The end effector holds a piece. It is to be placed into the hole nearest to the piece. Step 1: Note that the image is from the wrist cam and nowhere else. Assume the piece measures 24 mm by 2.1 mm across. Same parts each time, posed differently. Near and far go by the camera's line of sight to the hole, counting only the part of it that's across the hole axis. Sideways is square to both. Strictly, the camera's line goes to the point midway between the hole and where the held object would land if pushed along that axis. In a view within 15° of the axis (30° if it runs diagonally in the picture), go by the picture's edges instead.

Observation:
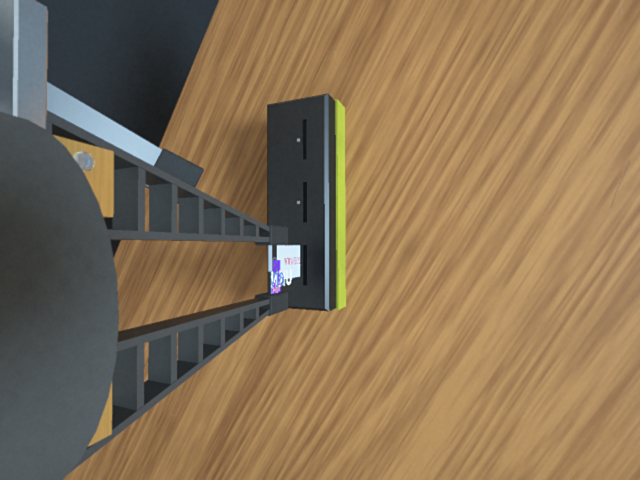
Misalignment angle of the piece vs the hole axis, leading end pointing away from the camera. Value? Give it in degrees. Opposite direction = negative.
0.0

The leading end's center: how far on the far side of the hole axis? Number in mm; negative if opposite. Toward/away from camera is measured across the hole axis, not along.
0.0

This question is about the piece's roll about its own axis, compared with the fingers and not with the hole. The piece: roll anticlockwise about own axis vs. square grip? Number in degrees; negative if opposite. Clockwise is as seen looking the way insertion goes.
0.0

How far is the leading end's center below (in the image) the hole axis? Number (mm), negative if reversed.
0.0
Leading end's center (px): (298, 266)

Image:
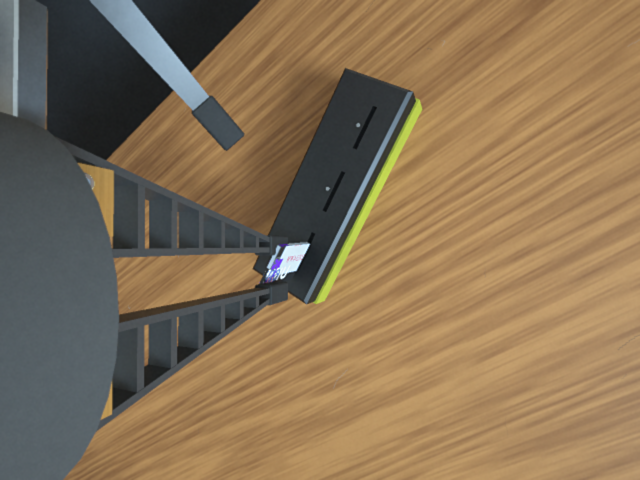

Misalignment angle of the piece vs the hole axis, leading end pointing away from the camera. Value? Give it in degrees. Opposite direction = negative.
-2.3

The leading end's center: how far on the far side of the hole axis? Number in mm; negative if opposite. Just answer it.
3.0

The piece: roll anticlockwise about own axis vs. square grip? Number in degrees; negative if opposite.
-30.7

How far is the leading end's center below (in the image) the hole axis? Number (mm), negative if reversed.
5.2
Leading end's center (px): (299, 260)

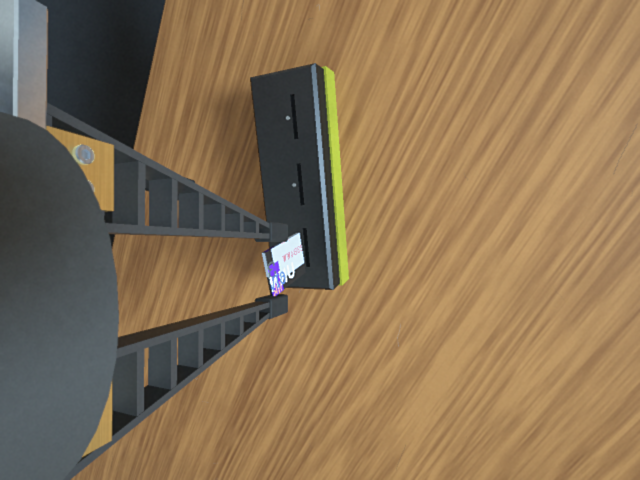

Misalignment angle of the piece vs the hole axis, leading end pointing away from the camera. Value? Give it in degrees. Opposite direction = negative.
-10.3

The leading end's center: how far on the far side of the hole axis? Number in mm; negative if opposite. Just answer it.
-2.3

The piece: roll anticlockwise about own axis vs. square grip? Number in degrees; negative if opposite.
-2.3

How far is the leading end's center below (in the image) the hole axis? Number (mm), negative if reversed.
1.2
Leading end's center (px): (301, 252)

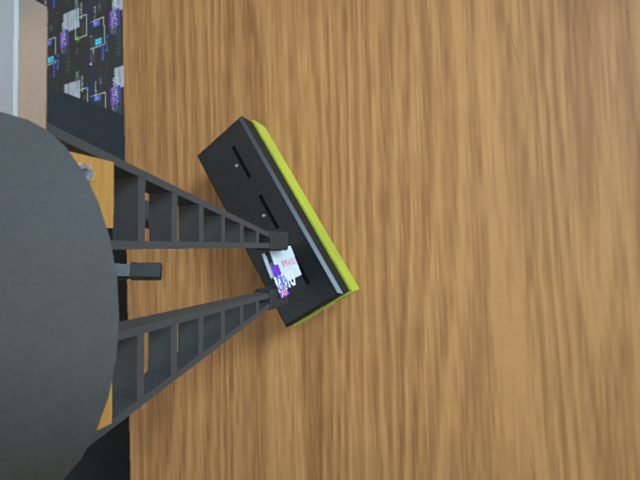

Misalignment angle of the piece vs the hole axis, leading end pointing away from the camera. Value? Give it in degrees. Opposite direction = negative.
2.8

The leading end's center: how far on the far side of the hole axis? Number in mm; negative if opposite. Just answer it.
0.1

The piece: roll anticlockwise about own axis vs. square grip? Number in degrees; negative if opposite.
20.0

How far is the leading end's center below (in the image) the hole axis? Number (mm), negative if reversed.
-0.2
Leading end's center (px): (296, 265)

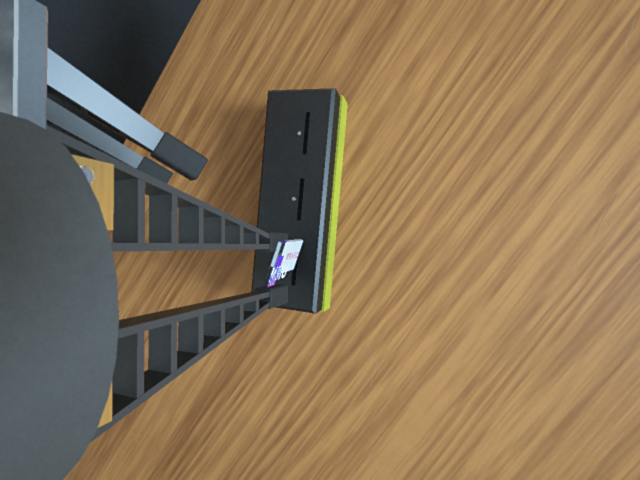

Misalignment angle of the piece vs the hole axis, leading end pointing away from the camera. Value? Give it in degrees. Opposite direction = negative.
-0.5

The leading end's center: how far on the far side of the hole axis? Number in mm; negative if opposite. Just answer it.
-0.8

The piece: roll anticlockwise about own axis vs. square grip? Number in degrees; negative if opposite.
-20.7

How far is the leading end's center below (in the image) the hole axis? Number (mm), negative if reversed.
-3.2
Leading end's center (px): (295, 259)

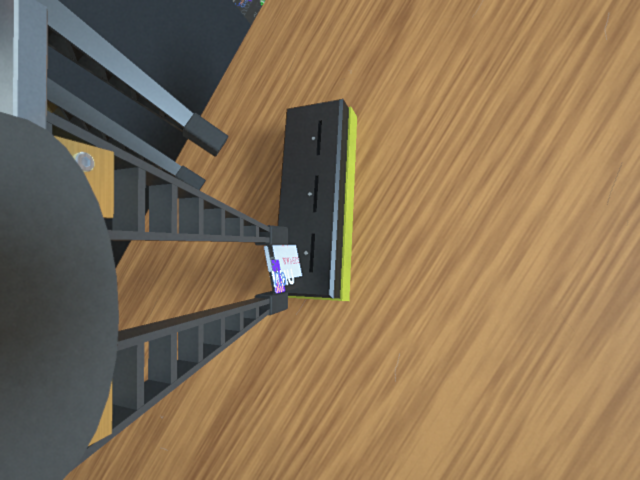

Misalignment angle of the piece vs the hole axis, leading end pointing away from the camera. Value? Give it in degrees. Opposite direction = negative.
2.6

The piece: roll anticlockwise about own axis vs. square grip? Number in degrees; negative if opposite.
12.3

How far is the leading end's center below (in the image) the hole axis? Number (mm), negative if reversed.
9.9
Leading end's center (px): (298, 266)

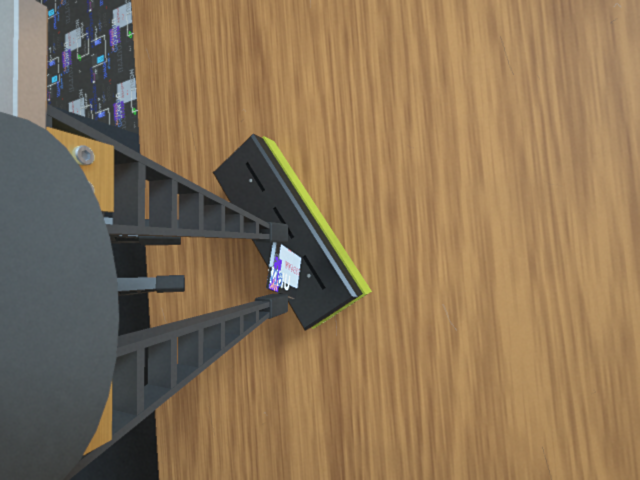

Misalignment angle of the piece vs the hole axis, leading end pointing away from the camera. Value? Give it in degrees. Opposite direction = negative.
6.2

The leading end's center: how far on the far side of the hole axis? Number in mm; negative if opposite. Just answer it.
2.8

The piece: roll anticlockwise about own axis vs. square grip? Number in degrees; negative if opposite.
-0.4

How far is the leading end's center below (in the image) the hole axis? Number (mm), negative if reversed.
1.6
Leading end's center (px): (296, 278)

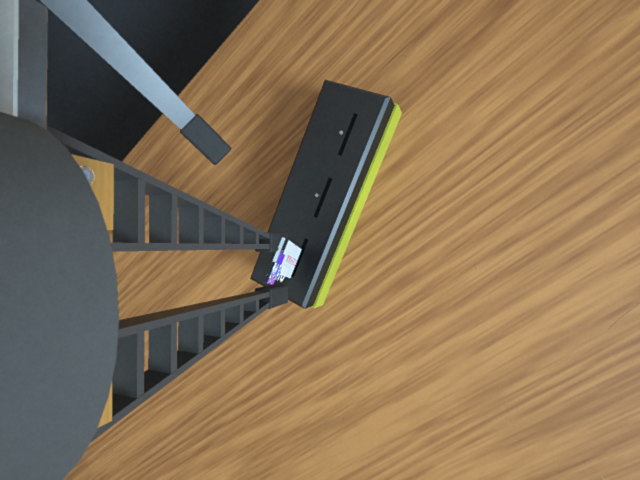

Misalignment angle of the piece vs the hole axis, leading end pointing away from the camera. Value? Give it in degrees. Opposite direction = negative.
12.1

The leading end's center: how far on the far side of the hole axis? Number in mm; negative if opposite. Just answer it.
2.1

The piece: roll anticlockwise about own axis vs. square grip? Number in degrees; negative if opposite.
-19.5

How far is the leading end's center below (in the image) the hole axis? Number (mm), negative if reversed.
5.6
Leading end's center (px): (292, 268)
